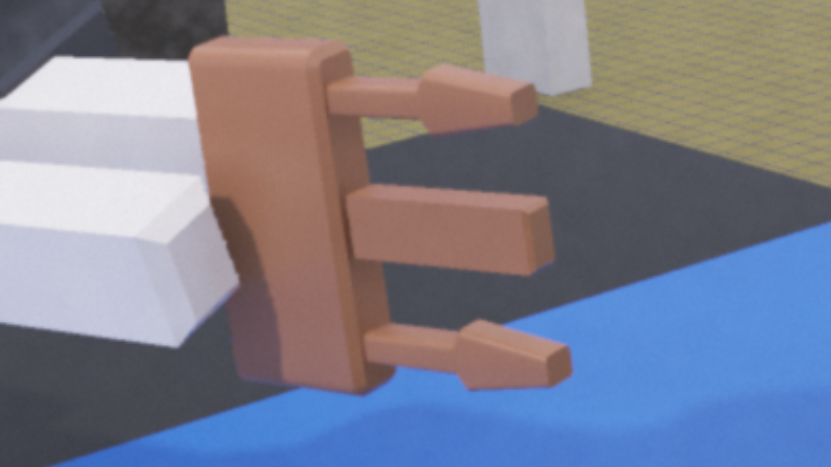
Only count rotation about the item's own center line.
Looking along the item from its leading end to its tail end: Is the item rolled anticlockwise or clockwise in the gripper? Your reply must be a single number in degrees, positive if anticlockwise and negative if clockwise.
-16
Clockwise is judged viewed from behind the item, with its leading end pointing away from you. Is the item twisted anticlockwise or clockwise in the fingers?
Anticlockwise
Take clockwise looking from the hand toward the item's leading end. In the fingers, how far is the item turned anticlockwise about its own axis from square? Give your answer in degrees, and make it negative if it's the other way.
16
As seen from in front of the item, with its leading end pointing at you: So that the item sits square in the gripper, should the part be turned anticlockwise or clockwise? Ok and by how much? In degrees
16° anticlockwise
